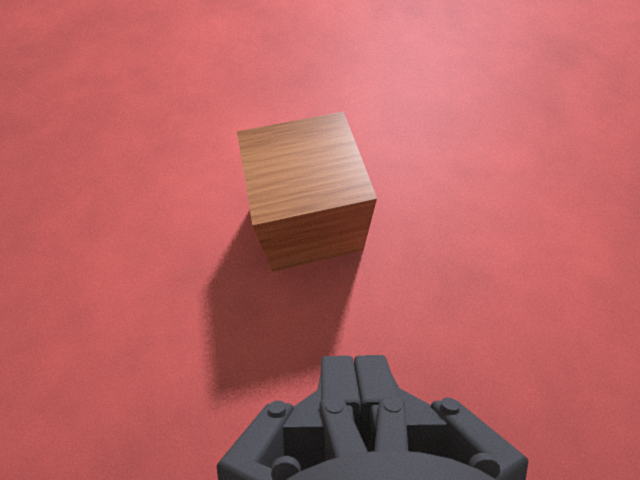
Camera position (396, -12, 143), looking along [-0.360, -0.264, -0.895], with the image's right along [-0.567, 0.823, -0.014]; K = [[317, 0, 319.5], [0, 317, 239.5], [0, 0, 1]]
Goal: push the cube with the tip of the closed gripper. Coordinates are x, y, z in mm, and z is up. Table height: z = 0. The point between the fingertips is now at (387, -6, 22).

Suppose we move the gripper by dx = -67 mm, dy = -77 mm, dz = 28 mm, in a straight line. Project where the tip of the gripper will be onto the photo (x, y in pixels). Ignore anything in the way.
(285, 116)

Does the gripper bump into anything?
Yes
